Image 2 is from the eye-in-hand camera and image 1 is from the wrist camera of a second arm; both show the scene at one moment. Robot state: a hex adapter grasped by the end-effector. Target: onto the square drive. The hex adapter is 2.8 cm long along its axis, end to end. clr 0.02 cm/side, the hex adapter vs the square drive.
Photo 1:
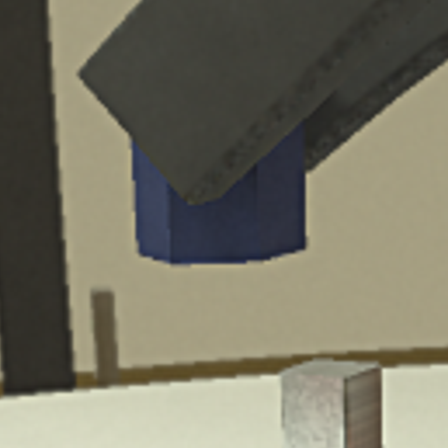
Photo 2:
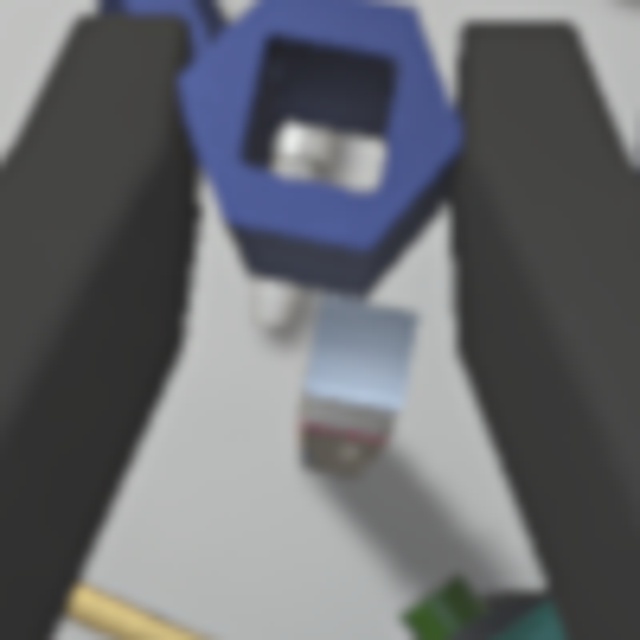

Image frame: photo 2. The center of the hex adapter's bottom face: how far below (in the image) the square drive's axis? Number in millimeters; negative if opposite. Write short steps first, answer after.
Lower end at (327, 189), square drive at (361, 351)
Gap along the axis ≈ 14.8 mm
Pushed straight on, it lands at (325, 223)
Its miss has a component of 127.3 px up in the image
Scale that way ≈ 10.42 px/mm
Offset = 127.3 / 10.42 = 12.2 mm
So: -12.2
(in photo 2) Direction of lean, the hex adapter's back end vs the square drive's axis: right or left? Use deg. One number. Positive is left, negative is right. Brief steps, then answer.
Lower end at (327, 189)
20 mm back along its center line: (322, 136)
If it were straight, that would be at (331, 130)
The difference has a component of 9.2 px left
At about 13.4 px/mm, that's 9.2 / 13.4 = 0.7 mm
Its back end leans asin(0.7 / 20) = 2° that way, so its lower end points right
So: +2
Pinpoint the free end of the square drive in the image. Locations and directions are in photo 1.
(330, 368)
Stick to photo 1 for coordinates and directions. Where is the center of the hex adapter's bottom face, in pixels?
(221, 252)
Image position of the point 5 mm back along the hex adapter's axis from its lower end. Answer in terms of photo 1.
(219, 212)
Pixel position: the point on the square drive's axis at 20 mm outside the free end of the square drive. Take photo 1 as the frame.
(325, 207)
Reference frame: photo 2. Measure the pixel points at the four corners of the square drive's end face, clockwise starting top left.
(321, 293), (420, 311), (402, 410), (303, 391)
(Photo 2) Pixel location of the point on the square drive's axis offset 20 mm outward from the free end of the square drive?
(370, 321)
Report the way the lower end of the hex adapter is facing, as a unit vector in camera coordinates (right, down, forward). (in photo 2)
[-0.05, 0.23, 0.97]
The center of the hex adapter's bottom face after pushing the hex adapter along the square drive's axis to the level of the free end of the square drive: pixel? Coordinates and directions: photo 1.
(227, 370)
